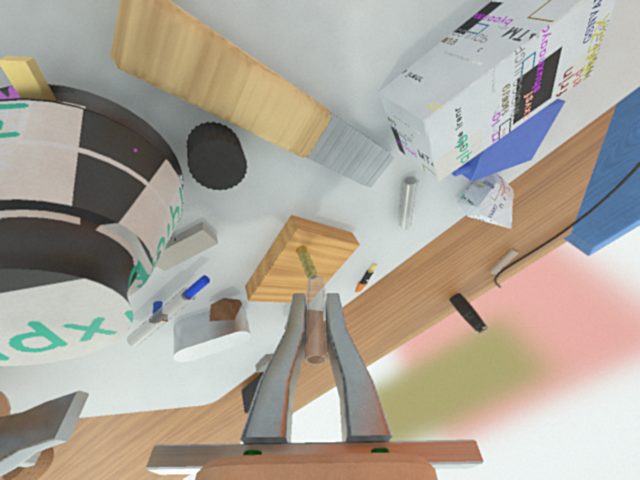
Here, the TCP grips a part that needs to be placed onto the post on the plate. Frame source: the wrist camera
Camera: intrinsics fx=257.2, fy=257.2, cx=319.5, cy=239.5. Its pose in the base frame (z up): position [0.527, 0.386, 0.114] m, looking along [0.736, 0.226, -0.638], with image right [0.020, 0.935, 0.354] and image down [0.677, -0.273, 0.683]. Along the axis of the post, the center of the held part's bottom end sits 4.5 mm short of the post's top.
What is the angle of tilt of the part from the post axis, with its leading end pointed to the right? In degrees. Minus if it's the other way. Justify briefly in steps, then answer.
Leading end at [315, 280]
30 mm back along its center line: [316, 332]
If it were straight, that would be at [338, 331]
The difference has a component of 20.4 px to the left
At about 2.19 px/mm, that's 20.4 / 2.19 = 9.3 mm
Its rear end leans asin(9.3 / 30) = 18° that way, so its leading end points to the right
Final answer: 18

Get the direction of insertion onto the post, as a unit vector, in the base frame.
[0.00, 0.00, -1.00]

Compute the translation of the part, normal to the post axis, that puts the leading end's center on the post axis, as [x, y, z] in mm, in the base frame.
[2.7, -0.1, 0.0]

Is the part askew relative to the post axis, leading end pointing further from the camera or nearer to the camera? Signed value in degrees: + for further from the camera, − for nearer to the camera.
10

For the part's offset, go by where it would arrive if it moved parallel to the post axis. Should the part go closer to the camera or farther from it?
Farther

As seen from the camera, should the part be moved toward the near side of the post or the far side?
far

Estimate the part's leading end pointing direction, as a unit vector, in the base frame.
[0.10, 0.34, -0.94]
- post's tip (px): [313, 277]
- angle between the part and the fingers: 0°
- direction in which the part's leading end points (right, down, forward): [-0.01, -0.66, 0.75]
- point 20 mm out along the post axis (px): [326, 307]
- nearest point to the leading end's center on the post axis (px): [315, 283]
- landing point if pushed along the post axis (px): [313, 274]
